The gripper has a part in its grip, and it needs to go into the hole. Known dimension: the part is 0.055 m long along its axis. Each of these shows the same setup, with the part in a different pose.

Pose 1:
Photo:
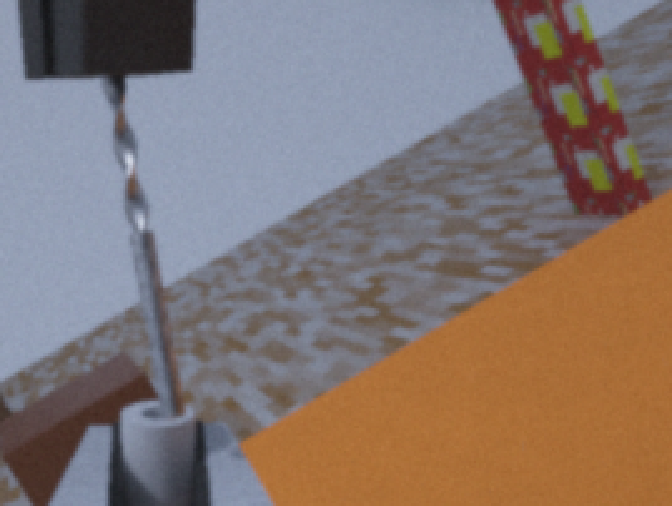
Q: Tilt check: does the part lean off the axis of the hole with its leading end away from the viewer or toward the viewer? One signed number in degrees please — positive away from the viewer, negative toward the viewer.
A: -12
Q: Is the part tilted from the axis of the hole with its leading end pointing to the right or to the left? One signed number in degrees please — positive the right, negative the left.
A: 9
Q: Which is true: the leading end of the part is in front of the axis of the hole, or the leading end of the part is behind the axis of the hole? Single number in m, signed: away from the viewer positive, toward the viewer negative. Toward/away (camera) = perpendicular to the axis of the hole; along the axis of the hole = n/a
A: -0.007

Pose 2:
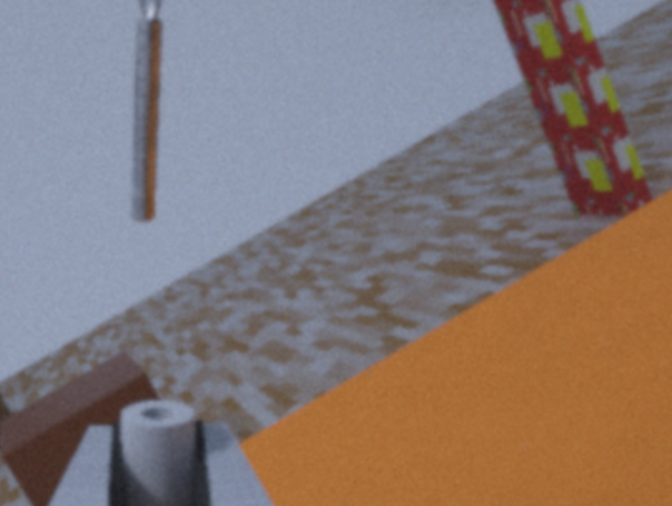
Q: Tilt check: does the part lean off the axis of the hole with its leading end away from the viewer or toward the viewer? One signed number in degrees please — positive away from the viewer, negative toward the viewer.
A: 6
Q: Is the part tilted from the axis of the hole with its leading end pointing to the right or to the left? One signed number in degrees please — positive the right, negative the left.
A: -3
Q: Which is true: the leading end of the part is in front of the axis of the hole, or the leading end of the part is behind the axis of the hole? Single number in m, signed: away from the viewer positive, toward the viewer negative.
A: 0.002

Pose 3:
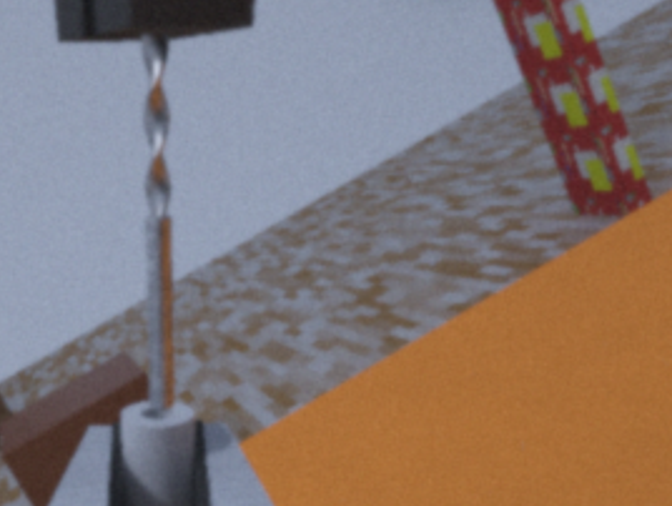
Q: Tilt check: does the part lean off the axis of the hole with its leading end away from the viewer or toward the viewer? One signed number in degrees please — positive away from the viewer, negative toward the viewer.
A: 0
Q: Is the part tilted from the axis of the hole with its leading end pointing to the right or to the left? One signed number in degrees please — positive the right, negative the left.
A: 0
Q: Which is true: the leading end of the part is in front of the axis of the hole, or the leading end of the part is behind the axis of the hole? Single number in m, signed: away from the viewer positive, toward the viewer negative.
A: -0.009

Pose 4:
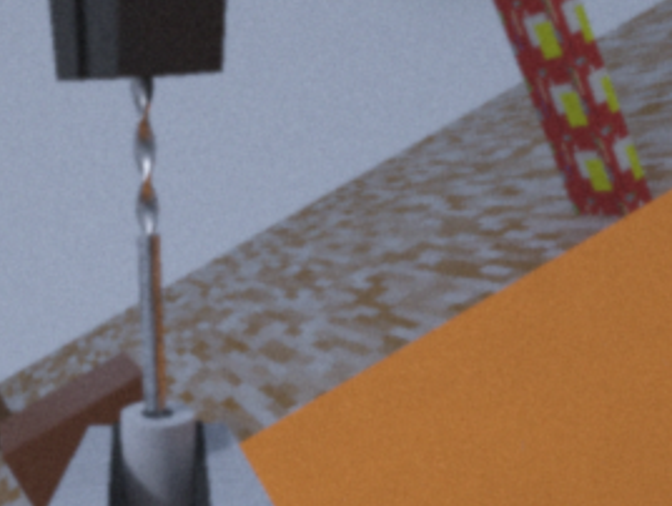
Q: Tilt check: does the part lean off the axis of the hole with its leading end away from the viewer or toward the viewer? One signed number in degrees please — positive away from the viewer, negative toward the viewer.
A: -7
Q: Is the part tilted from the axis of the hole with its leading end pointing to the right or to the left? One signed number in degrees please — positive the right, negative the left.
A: 1
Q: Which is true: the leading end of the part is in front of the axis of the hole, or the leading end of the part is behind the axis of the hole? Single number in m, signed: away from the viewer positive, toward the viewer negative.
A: 0.000

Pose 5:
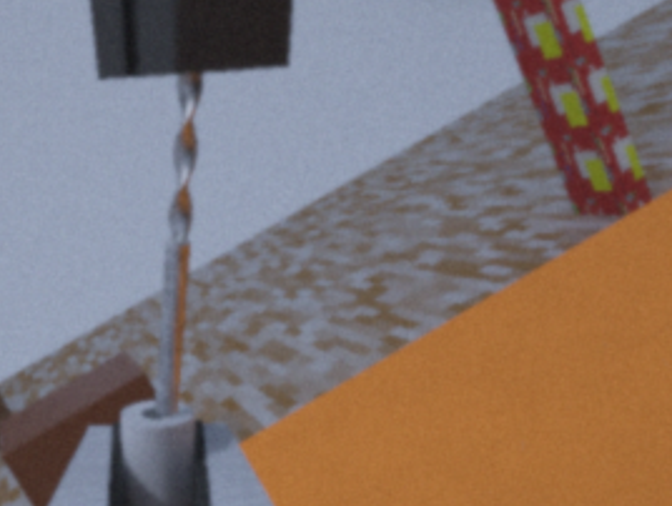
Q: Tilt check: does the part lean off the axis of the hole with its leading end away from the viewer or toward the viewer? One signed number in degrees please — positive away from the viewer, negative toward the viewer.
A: 5
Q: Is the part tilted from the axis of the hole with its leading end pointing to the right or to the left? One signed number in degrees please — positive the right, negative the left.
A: -5
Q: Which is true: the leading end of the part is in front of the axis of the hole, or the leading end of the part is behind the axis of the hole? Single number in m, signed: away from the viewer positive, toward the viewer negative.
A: 0.000

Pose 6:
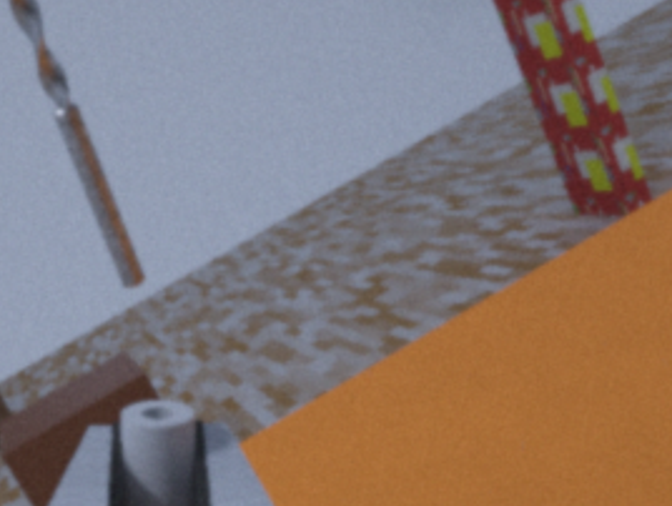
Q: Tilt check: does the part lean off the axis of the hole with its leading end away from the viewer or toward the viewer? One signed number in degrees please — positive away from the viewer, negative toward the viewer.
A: 12
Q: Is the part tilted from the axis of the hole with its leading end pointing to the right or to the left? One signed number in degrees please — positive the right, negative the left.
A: 18
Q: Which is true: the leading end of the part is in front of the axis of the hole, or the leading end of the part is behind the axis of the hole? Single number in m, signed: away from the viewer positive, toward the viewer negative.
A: 0.000
